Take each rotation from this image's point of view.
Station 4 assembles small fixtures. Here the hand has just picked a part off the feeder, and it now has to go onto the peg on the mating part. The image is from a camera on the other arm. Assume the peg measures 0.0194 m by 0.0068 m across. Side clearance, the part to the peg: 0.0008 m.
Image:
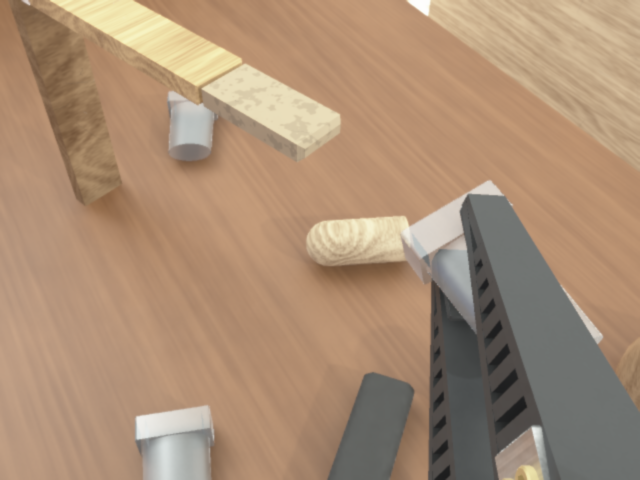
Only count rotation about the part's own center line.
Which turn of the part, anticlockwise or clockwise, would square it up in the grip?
clockwise
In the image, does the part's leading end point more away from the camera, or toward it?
away
